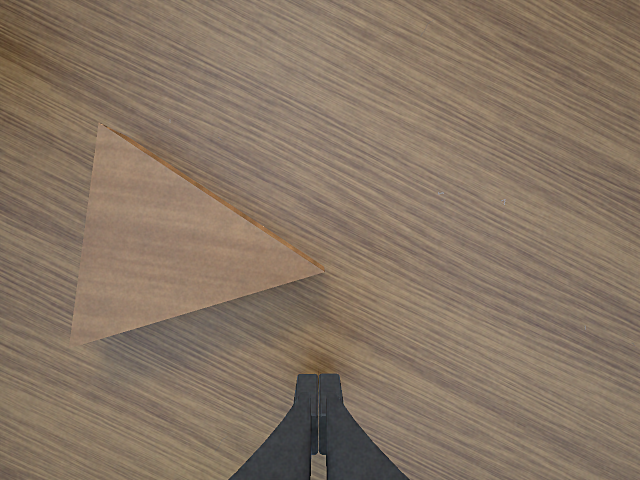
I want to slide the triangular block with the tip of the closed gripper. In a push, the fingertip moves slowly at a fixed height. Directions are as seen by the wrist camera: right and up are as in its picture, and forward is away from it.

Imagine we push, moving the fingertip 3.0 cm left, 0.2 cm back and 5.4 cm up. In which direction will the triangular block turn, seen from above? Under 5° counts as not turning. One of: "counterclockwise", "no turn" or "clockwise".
counterclockwise

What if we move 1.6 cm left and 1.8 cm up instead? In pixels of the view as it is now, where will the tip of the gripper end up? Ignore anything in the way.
(275, 342)

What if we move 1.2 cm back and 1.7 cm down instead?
(318, 455)
